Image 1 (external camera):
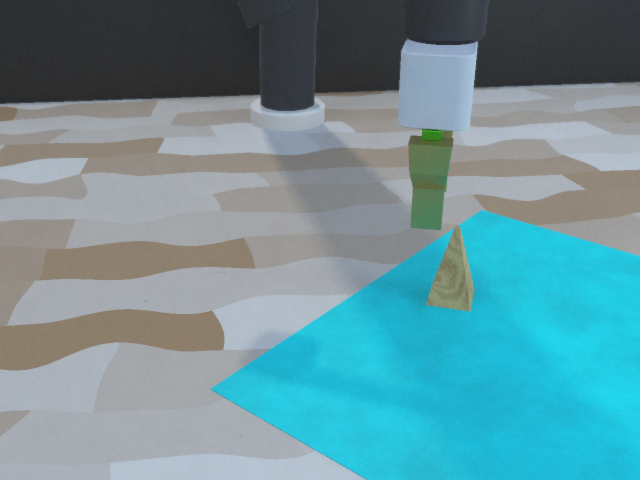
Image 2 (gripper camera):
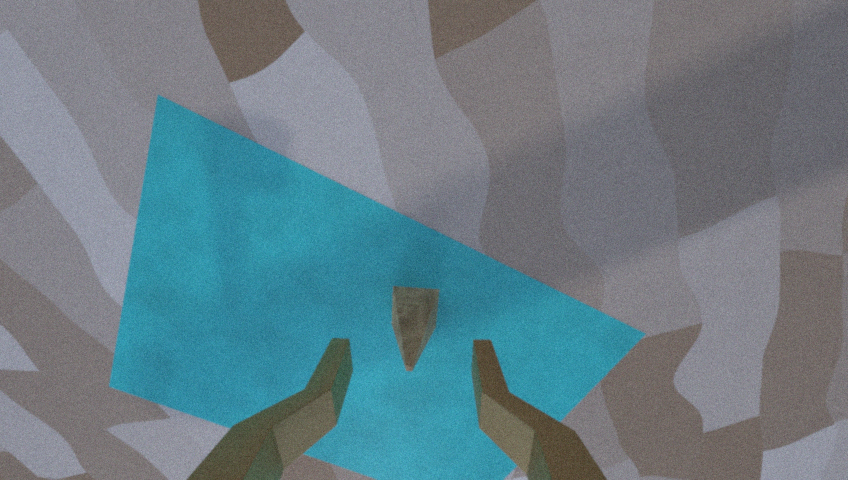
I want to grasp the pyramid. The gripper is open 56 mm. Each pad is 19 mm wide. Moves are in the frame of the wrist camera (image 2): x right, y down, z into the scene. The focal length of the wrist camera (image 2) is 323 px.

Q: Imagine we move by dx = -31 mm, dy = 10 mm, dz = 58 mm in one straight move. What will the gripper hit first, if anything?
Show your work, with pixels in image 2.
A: Path of the gripper's tip: (411, 355) to (367, 338)
Height above the table: 68 mm to 19 mm
After 47 mm, a finger hits the pyramid at (424, 331).
Answer: The pyramid

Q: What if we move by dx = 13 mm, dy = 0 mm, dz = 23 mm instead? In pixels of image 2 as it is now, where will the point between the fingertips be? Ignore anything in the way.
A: (438, 340)

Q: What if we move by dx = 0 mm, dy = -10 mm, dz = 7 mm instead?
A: (411, 331)

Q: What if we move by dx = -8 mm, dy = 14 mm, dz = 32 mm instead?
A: (400, 360)

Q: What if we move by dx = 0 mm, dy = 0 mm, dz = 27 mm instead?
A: (413, 338)

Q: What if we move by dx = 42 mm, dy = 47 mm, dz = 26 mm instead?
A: (491, 425)

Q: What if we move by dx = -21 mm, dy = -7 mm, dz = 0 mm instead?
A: (365, 340)

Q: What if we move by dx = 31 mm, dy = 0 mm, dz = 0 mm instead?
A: (478, 355)
